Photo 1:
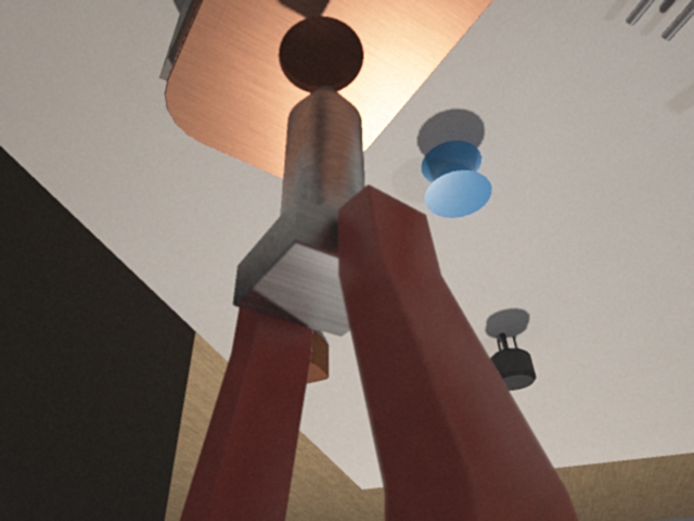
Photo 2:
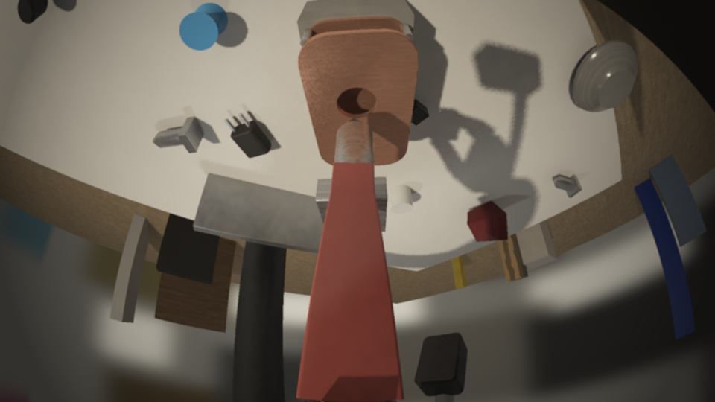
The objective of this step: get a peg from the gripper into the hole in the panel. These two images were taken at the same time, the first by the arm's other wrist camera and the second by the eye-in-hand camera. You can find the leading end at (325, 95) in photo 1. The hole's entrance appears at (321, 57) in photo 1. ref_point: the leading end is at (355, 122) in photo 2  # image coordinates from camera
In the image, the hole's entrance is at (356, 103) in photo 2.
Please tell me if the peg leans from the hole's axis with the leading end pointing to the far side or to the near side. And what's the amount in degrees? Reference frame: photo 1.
4° to the near side

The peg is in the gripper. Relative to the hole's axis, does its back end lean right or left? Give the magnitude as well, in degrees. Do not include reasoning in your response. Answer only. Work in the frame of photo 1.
1° left

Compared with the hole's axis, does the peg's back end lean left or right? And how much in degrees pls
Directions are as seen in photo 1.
1° left

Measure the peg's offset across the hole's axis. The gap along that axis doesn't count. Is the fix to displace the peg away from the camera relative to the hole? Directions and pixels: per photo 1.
No

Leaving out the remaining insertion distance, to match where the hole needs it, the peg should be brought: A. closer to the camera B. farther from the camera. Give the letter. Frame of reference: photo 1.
A

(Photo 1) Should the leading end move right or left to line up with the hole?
left
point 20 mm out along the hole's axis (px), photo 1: (321, 97)
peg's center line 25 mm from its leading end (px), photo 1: (324, 159)
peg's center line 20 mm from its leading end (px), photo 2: (354, 145)
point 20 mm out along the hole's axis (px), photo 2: (357, 124)
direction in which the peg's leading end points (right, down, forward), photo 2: [0.00, -0.83, 0.56]
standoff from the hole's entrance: 17.6 mm
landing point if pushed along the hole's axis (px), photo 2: (354, 103)
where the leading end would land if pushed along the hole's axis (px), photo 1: (325, 59)
